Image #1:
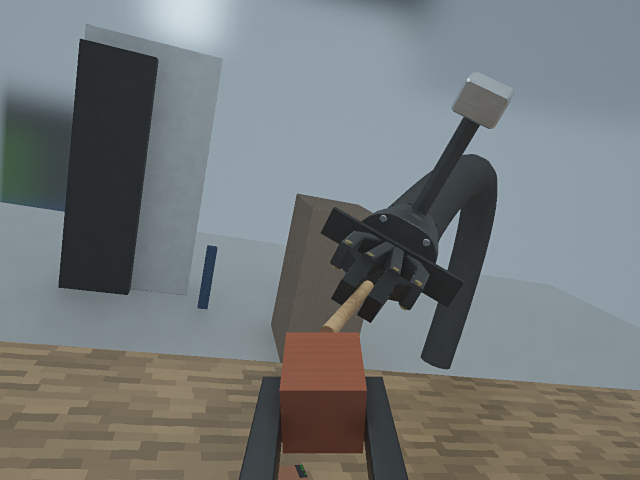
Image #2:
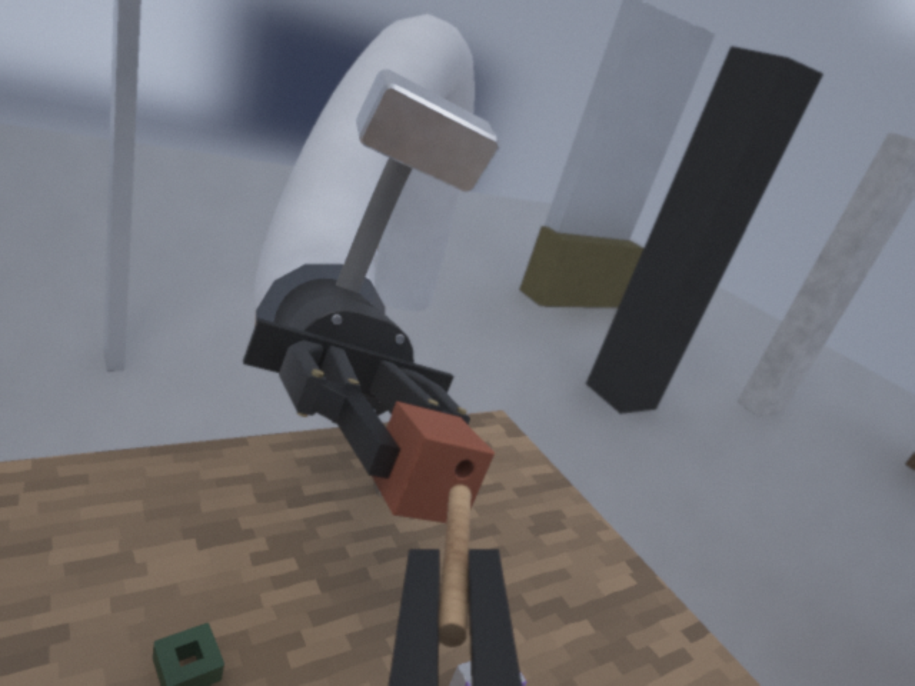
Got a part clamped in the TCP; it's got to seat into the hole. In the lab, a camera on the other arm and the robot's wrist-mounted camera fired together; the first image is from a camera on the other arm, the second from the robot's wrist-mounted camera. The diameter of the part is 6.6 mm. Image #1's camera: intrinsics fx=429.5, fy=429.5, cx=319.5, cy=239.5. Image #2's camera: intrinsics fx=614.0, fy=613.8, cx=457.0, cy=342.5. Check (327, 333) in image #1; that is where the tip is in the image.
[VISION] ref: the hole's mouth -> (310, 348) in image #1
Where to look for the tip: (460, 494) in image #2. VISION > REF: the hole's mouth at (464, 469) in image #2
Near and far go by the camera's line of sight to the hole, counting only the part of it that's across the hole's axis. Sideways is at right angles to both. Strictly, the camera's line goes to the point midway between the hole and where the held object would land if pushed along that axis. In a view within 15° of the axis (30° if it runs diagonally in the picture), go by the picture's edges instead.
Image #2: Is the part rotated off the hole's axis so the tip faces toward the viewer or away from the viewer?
away
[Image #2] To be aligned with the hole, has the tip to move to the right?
yes
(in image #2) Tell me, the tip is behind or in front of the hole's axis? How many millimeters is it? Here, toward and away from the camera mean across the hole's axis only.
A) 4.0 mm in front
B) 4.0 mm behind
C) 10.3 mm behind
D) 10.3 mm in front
A
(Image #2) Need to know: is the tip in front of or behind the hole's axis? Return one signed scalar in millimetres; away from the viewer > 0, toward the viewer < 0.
-4.0
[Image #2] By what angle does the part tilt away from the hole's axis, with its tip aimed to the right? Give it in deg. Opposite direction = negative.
20.2
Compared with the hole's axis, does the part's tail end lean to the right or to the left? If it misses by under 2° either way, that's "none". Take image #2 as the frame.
left
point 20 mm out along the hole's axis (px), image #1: (311, 317)
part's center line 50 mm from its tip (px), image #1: (364, 291)
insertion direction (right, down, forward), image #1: [0.00, 0.42, -0.91]
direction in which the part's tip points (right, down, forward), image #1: [-0.39, 0.24, -0.89]
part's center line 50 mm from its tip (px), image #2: (453, 612)
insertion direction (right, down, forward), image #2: [-0.39, -0.30, 0.87]
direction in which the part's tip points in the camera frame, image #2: [0.04, -0.31, 0.95]
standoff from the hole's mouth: 12.9 mm
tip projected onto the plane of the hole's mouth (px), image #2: (444, 474)
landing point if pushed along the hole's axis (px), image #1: (327, 354)
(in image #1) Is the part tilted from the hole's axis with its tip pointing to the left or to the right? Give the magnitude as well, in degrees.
left, 23.3°
